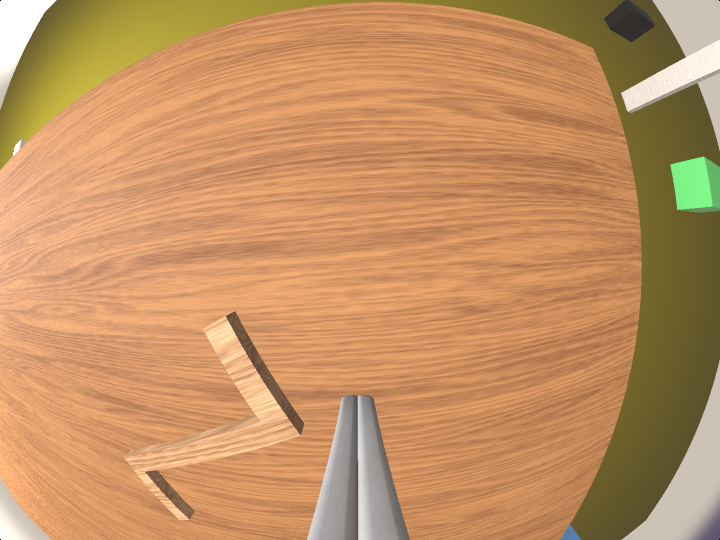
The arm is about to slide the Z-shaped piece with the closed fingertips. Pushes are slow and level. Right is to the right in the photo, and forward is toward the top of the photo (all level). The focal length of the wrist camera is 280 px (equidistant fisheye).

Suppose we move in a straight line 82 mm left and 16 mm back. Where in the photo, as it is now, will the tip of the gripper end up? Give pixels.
(200, 410)

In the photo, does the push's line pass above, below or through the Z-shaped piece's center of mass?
Above it

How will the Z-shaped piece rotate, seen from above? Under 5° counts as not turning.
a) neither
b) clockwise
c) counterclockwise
c
